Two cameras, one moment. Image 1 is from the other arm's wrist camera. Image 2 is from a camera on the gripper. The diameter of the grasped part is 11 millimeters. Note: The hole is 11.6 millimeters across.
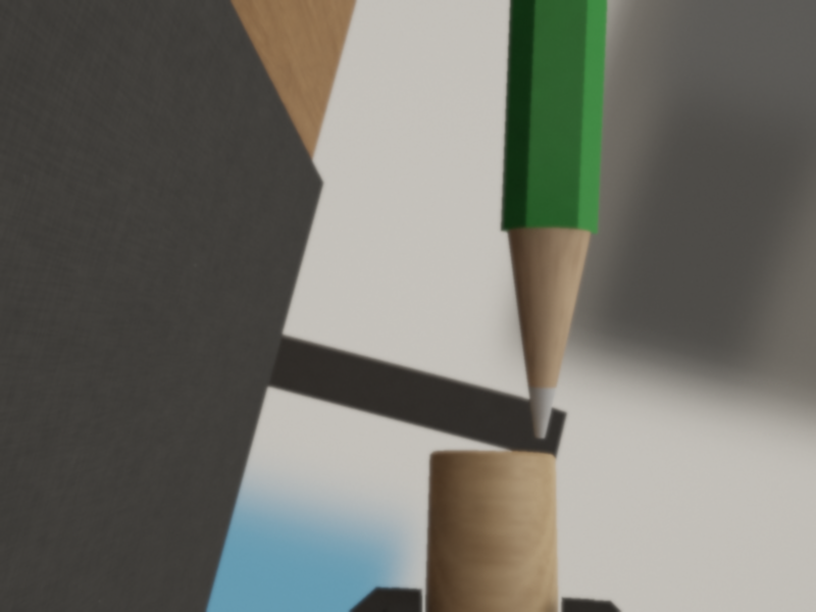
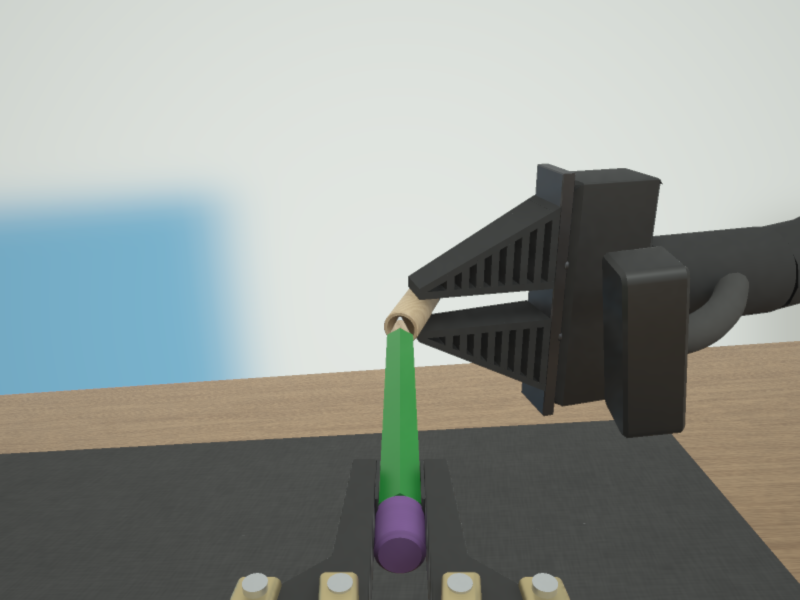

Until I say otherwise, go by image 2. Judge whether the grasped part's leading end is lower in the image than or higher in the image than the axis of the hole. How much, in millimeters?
Higher, 5.5 mm
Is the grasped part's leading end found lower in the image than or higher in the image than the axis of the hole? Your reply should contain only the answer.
Higher
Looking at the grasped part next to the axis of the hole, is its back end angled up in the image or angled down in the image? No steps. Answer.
Up
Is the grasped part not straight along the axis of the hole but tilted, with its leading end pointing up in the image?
No
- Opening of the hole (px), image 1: (491, 453)
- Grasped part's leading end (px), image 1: (539, 437)
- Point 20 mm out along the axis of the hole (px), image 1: (492, 289)
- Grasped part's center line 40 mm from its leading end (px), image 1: (554, 89)
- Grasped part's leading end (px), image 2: (399, 318)
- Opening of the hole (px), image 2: (400, 328)
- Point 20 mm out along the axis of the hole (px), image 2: (386, 349)
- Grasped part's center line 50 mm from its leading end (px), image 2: (399, 373)
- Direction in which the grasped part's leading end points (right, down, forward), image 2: [0.00, -0.34, 0.94]
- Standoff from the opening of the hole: 2.0 mm
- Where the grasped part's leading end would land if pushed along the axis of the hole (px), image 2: (401, 316)
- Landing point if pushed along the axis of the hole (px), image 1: (539, 455)
